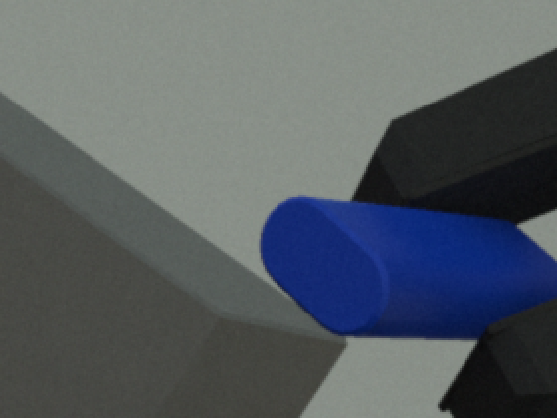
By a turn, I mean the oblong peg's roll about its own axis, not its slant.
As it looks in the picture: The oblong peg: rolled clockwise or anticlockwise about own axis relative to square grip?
Anticlockwise
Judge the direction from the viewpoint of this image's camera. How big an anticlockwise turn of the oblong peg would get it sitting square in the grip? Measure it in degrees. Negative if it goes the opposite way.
-17.7
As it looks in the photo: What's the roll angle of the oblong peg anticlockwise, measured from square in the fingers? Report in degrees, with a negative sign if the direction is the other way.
+17.7
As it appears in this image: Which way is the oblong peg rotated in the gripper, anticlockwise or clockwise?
Anticlockwise
